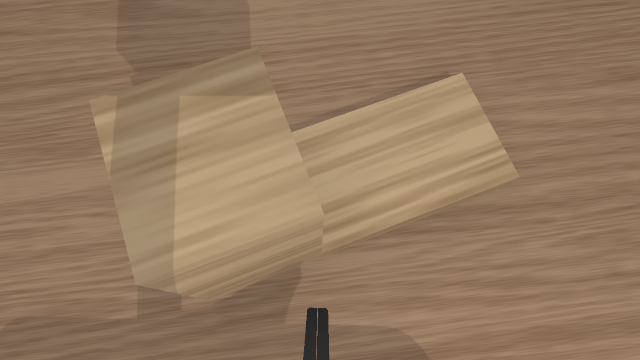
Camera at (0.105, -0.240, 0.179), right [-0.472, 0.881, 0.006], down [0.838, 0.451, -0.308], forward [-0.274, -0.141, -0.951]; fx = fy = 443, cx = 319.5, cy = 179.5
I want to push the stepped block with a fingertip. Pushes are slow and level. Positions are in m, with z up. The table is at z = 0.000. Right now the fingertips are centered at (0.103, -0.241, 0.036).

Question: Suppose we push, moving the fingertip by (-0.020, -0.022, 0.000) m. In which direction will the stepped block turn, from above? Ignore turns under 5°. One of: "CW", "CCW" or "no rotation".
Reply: no rotation

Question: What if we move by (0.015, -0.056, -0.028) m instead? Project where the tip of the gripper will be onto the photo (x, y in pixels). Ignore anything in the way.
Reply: (168, 281)

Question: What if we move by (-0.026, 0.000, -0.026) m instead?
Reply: (350, 254)

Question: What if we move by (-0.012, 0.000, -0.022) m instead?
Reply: (332, 287)

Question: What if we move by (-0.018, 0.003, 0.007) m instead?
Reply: (354, 268)
